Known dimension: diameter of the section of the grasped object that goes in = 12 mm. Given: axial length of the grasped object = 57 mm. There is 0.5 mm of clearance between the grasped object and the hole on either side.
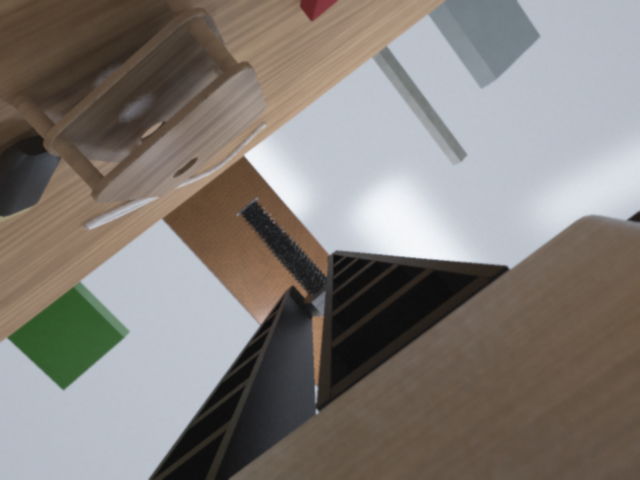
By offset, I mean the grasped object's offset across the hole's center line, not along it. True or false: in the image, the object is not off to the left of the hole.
True
